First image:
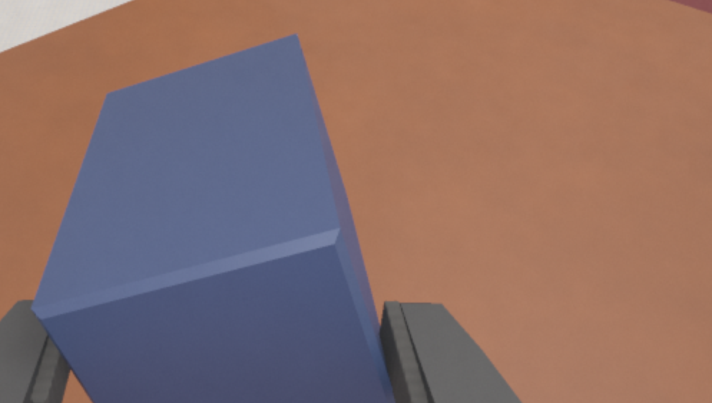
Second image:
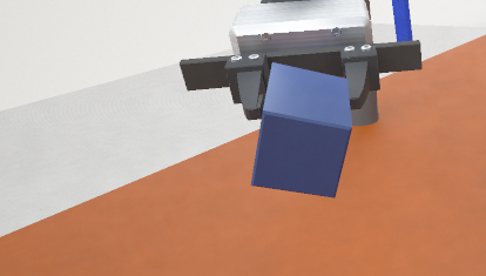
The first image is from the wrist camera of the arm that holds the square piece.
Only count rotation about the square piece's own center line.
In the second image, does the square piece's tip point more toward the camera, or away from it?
toward

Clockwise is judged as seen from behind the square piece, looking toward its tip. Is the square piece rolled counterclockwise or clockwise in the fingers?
counterclockwise

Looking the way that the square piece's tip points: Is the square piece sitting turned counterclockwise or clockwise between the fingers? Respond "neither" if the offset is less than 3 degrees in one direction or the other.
counterclockwise

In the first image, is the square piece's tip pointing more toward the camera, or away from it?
away
